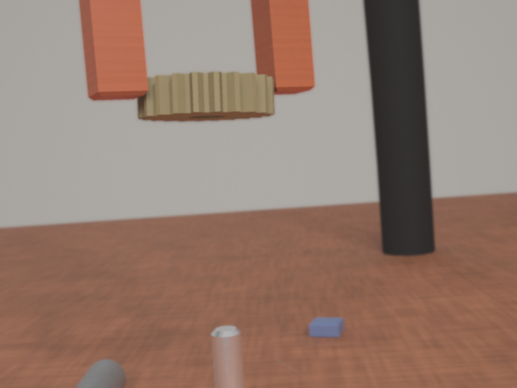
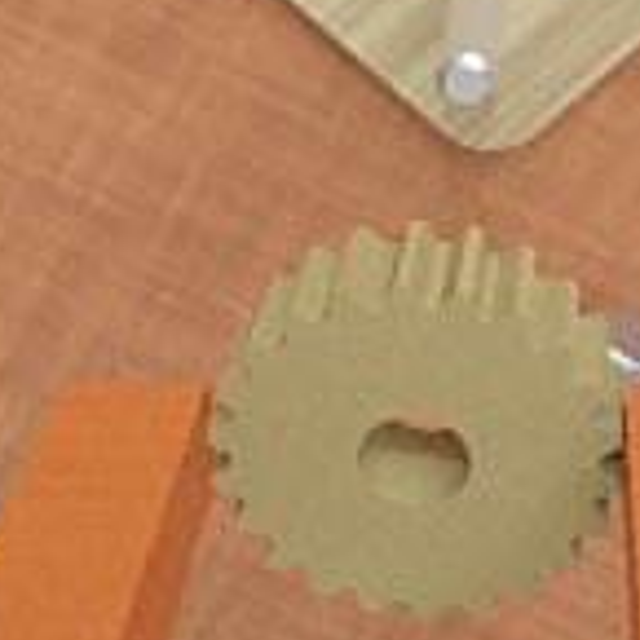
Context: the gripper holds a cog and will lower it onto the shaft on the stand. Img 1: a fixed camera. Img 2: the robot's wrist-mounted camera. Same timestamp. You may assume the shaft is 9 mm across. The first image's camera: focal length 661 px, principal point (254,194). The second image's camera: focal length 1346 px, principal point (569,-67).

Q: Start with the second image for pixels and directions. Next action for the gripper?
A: Swing the cog's back end 2° right, pivoting on its leading end. Shift the cog 2 mm towards the camera. Then slide it straight on.

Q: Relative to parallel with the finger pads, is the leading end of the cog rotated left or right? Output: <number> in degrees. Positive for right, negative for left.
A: 2

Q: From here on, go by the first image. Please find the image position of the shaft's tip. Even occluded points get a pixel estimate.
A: (225,328)

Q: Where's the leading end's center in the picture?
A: (206,116)

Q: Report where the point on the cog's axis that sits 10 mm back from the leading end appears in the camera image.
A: (205,83)

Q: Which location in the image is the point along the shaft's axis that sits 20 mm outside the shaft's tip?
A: (220,263)

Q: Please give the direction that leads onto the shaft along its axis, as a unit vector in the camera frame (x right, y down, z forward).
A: [0.07, 1.00, 0.07]

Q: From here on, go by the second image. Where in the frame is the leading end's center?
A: (428,387)

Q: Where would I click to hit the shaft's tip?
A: (465,85)

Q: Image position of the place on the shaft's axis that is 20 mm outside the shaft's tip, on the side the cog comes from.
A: (456,155)

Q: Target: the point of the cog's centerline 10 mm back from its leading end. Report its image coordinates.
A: (415,456)

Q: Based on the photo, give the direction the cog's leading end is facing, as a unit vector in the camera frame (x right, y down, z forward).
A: [0.03, -0.36, 0.93]

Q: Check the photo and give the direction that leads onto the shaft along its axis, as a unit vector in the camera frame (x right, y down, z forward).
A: [-0.01, -0.36, 0.93]

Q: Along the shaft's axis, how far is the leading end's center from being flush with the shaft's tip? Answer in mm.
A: 64 mm

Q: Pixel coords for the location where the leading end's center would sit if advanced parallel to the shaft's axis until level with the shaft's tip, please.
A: (466,95)

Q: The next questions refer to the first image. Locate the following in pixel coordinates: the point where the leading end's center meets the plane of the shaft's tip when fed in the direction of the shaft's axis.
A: (223,327)
